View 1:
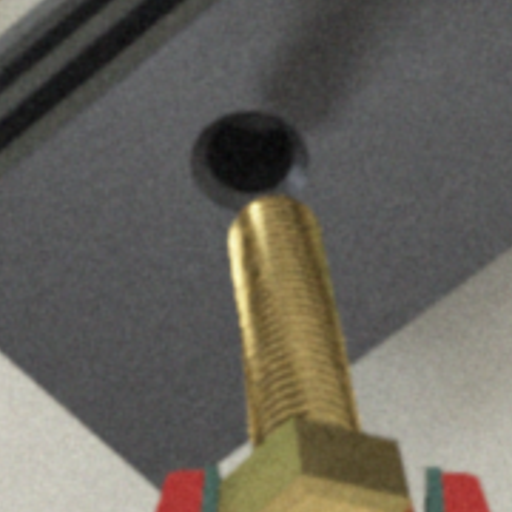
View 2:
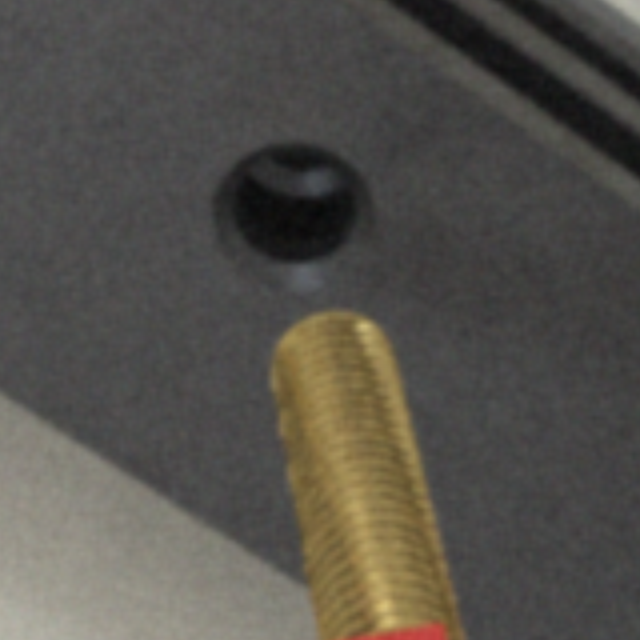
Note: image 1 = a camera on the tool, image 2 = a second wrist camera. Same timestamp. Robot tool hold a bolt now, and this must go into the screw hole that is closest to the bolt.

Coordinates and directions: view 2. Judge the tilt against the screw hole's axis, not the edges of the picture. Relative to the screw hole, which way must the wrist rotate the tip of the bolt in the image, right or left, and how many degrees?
Right, 9 degrees

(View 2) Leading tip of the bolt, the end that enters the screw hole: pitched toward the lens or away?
Toward the lens

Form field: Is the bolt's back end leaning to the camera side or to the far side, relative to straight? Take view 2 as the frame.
The back end leans 3° to the far side.

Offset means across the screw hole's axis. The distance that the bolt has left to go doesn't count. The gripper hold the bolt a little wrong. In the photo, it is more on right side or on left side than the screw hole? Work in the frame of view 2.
Right side

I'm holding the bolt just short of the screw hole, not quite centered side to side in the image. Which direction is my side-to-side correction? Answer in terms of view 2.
Leftward.

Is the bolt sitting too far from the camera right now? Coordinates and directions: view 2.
Yes

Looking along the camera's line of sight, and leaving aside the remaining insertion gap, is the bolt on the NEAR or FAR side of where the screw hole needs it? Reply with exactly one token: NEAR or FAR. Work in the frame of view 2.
FAR
